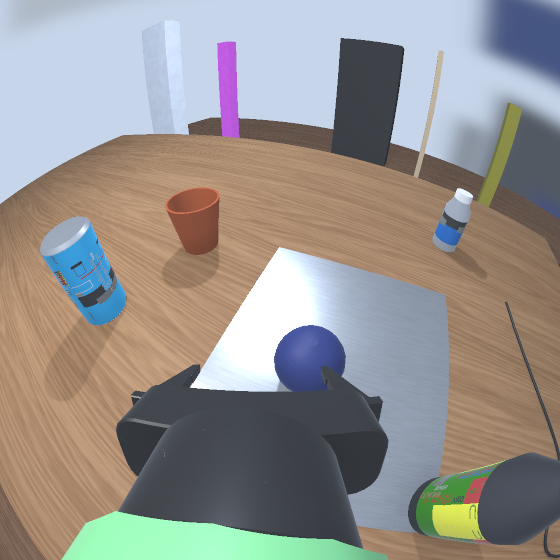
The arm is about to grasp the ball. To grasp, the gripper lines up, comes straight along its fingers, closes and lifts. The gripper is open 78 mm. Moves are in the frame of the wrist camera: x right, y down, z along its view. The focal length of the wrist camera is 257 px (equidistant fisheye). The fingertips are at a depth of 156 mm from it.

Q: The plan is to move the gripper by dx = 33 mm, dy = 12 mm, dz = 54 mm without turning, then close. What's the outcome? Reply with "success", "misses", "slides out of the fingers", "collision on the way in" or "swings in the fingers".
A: success
